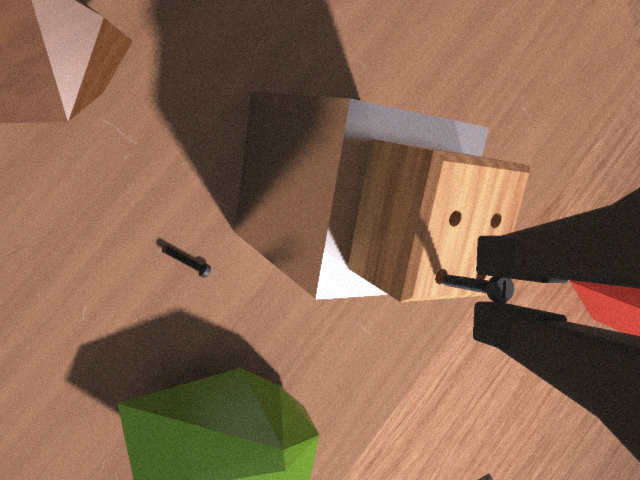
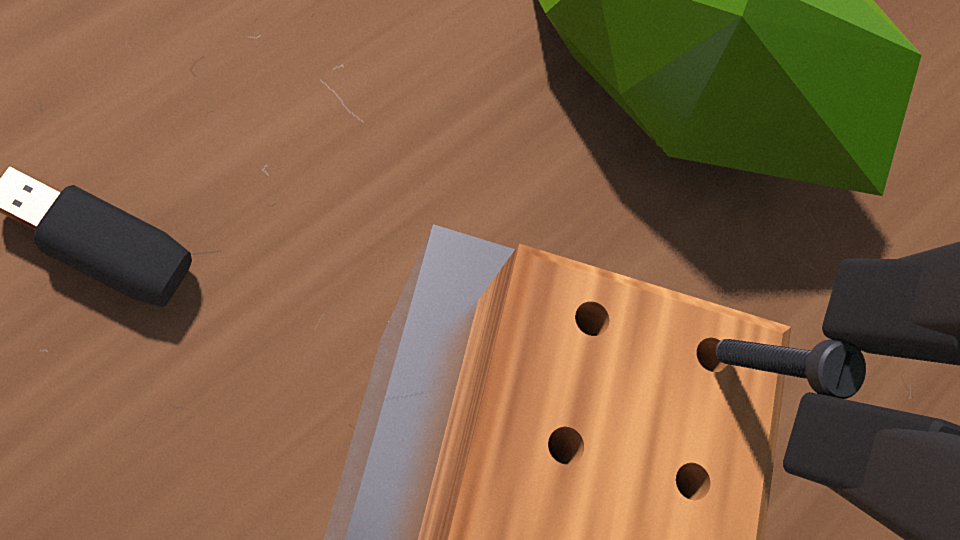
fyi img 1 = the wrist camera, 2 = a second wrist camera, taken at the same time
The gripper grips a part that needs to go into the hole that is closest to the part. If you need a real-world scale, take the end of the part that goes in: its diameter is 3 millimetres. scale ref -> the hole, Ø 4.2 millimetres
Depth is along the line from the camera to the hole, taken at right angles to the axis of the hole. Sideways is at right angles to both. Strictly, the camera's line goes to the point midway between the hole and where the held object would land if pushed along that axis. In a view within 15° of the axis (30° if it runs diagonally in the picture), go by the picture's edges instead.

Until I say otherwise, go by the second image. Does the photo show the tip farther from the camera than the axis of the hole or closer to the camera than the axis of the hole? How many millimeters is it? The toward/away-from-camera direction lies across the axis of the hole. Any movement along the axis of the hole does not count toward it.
0.4 mm farther

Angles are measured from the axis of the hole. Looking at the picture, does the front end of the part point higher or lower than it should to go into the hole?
higher
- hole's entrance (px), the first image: [441, 276]
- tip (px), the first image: [446, 280]
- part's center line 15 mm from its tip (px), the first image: [487, 286]
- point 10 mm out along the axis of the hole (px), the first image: [471, 291]
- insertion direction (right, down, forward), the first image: [-0.49, -0.29, 0.82]
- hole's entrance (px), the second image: [712, 354]
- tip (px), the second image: [725, 351]
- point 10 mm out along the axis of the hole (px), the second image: [752, 334]
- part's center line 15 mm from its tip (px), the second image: [808, 364]
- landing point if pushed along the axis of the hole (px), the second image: [716, 355]
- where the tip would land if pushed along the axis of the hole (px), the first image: [440, 276]

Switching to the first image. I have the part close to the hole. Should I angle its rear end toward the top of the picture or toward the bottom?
Bottom

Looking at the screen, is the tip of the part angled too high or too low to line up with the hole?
Too low
